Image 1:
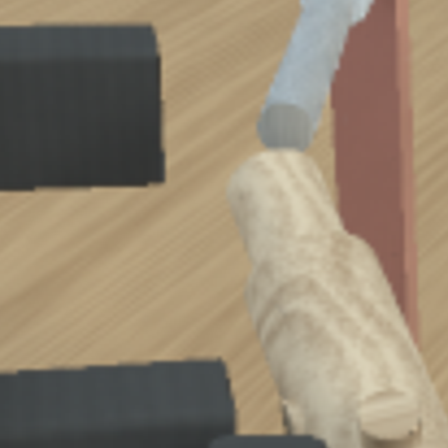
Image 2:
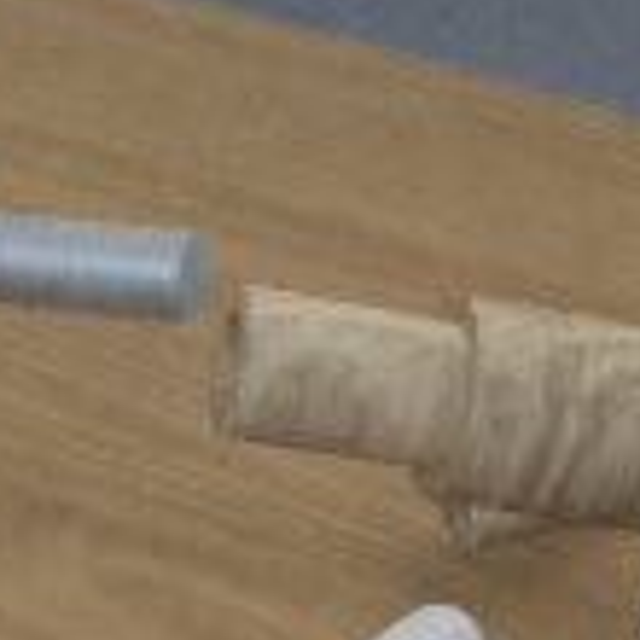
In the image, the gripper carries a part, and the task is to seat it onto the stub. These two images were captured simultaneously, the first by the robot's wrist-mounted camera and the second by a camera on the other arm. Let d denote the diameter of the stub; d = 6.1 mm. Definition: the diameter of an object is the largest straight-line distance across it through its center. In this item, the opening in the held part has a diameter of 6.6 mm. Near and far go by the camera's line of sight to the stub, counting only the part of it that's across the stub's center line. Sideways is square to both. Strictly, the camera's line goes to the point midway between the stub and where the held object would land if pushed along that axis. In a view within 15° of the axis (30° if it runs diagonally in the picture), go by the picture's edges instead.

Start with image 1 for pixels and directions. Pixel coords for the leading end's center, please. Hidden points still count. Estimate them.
(272, 184)
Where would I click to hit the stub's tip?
(285, 129)
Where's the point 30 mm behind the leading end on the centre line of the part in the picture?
(354, 388)
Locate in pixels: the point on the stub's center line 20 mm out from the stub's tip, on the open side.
(257, 208)
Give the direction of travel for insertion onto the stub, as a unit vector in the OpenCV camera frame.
[0.00, -0.53, 0.85]
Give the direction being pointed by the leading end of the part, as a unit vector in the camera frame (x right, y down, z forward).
[-0.36, -0.74, 0.56]
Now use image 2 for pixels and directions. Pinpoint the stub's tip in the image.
(191, 278)
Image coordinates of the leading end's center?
(227, 360)
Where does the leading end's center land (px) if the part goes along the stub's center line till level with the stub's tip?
(191, 356)
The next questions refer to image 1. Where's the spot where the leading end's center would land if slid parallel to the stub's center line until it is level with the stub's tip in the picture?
(276, 175)
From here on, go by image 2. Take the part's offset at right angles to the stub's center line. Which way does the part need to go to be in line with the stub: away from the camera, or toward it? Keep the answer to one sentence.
It needs to go toward the camera.
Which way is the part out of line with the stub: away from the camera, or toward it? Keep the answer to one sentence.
It is out of line away from the camera.
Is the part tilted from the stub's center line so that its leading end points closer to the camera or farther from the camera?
closer
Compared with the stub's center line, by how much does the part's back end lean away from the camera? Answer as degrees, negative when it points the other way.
29
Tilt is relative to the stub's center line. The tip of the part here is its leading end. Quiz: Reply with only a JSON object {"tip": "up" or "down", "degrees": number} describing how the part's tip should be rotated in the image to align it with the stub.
{"tip": "down", "degrees": 4}
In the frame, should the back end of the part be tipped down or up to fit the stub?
up
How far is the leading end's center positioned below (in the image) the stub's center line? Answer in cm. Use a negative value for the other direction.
0.52
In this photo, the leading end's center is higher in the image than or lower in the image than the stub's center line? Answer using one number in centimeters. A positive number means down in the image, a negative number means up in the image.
0.52
